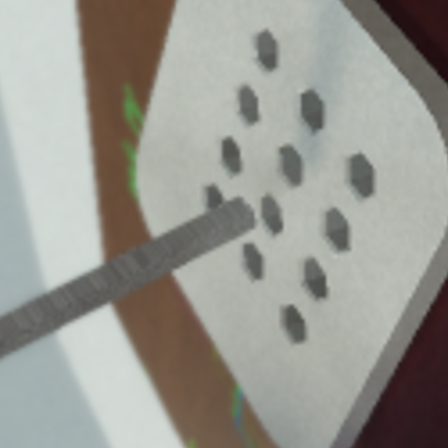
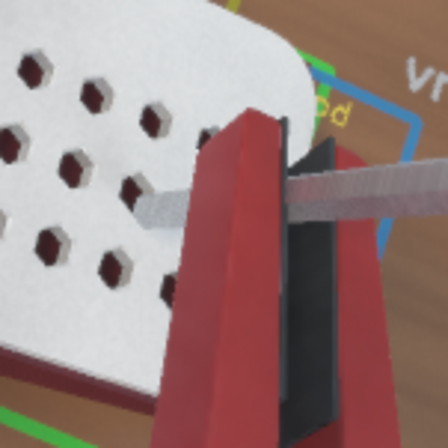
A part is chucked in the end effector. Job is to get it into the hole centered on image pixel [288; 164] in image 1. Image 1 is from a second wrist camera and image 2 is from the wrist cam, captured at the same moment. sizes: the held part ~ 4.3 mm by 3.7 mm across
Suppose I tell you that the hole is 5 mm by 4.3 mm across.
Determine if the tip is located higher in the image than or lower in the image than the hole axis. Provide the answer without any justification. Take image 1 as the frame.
Lower

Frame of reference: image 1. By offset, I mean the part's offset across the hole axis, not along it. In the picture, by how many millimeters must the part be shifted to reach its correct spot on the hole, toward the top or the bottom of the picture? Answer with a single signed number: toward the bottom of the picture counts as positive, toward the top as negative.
-4 mm

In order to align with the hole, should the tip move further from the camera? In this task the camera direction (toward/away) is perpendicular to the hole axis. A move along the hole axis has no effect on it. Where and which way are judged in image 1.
Yes

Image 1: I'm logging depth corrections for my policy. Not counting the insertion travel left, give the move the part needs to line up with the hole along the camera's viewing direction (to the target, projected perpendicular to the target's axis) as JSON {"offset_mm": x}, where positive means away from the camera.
{"offset_mm": 1}

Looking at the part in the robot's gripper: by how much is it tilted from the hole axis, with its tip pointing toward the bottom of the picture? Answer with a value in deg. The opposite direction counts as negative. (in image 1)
-11

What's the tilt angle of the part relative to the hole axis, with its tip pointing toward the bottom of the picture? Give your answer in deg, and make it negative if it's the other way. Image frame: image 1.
-11

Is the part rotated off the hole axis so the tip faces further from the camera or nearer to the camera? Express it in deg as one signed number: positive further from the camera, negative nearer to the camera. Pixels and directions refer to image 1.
-3

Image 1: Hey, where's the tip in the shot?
[245, 212]

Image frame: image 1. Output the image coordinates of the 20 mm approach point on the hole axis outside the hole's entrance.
[122, 206]

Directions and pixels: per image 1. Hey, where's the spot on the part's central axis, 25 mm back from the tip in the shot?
[41, 316]

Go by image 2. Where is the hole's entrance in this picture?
[138, 192]

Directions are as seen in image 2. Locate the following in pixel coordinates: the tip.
[148, 211]

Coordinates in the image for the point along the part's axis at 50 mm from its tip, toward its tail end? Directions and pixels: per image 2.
[328, 195]

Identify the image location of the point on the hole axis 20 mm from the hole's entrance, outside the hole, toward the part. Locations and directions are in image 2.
[224, 170]

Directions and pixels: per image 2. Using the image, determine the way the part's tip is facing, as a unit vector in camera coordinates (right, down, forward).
[-0.40, 0.24, 0.88]

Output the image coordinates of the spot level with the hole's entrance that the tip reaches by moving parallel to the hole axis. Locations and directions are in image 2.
[120, 217]

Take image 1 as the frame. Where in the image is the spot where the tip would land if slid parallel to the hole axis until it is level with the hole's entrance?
[302, 197]
